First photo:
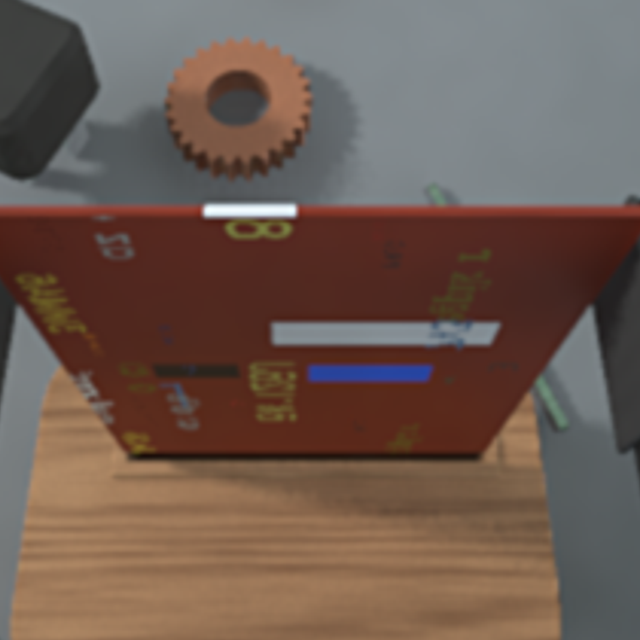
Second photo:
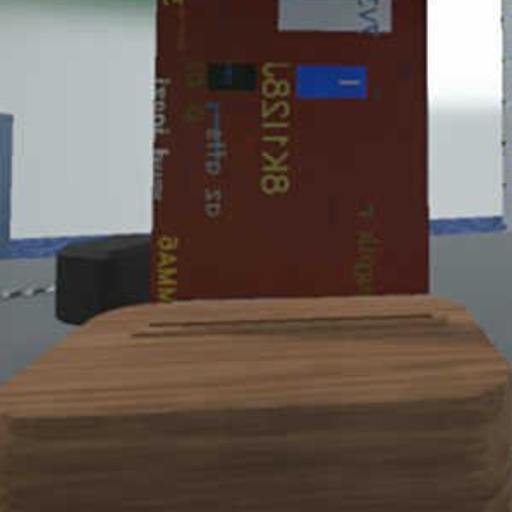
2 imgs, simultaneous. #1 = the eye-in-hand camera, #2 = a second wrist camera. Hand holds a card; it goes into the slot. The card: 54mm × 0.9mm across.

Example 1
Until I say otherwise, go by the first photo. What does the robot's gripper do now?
It's lined up and straight, so push it straight in.
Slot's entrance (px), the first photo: [305, 454]
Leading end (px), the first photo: [304, 450]
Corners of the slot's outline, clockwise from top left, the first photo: [129, 447], [482, 446], [483, 461], [128, 461]
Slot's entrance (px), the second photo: [294, 320]
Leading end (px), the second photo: [293, 297]
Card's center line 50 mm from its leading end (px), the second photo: [295, 45]
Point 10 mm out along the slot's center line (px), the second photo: [294, 269]
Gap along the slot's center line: 4 mm
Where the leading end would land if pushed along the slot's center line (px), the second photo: [293, 320]
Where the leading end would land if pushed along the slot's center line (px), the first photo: [304, 456]
